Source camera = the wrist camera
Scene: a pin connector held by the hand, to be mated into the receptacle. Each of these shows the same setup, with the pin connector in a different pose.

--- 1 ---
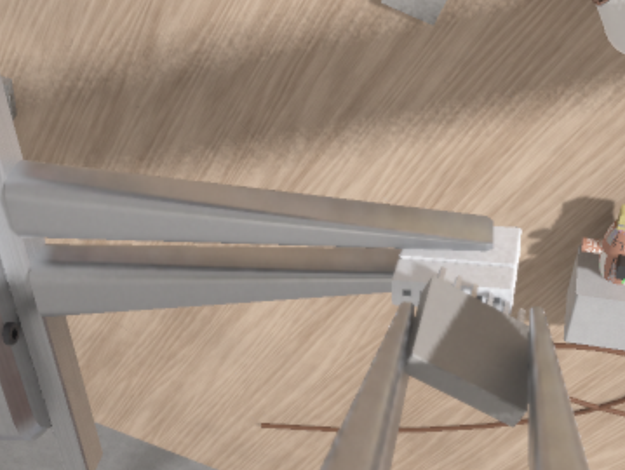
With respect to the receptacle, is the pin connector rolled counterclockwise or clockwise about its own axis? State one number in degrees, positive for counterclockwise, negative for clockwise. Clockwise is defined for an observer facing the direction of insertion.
-28
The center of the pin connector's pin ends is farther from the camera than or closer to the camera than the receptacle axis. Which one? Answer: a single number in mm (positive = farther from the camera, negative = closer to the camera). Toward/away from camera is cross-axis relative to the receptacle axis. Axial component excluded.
-3.3
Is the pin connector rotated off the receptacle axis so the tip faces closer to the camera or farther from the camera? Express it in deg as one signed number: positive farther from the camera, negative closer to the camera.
0
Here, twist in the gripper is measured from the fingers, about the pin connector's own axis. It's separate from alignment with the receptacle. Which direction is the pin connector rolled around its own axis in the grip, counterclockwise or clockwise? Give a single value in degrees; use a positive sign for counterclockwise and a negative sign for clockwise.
-29

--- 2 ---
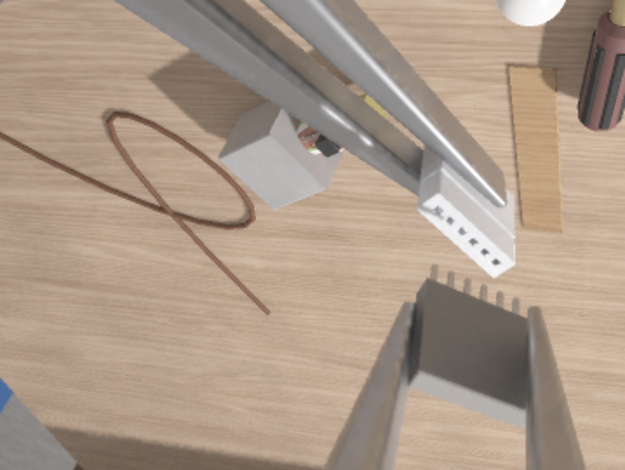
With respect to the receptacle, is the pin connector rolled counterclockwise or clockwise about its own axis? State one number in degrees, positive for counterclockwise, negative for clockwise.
21
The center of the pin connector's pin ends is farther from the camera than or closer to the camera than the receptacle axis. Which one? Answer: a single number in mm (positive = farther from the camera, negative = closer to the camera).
1.0
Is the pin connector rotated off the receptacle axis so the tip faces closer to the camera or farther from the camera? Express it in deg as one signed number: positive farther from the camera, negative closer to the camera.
0
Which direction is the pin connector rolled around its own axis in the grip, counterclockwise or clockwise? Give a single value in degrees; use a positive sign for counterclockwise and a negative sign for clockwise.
-27

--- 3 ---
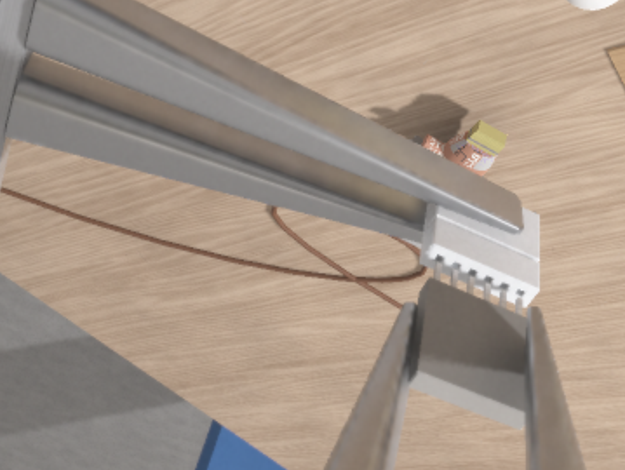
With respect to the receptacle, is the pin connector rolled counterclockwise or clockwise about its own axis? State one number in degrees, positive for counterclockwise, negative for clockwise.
0
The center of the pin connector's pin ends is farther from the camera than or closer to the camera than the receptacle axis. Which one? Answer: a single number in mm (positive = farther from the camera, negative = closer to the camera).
-0.1
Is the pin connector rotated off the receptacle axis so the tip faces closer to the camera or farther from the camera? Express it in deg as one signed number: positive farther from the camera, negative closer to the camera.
0
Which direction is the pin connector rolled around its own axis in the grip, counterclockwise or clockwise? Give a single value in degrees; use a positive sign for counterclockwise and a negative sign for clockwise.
-28
